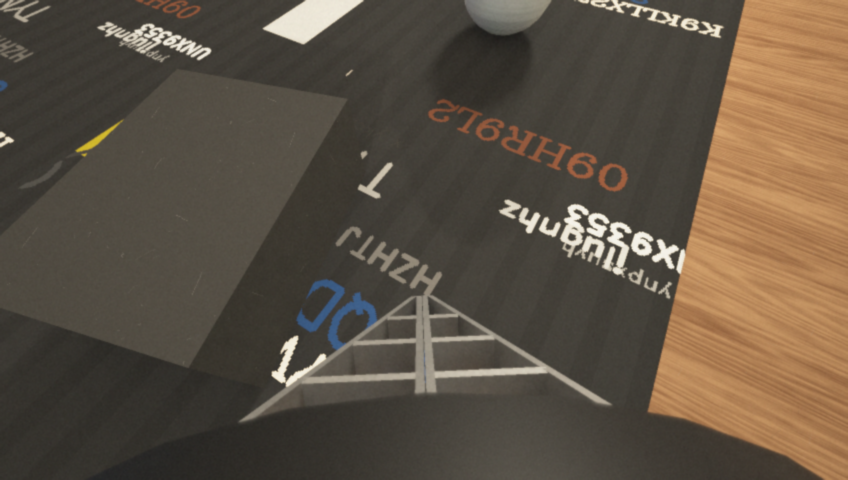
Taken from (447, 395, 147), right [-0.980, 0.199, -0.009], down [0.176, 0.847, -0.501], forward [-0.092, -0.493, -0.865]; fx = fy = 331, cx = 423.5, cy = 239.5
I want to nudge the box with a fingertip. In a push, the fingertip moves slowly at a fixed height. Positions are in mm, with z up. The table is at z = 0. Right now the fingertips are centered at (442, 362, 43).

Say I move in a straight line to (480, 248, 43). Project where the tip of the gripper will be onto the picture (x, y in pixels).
(298, 102)

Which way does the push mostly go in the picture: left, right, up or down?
up

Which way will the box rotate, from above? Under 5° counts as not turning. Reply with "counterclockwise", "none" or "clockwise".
counterclockwise

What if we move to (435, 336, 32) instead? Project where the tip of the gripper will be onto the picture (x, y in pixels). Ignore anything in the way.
(427, 253)
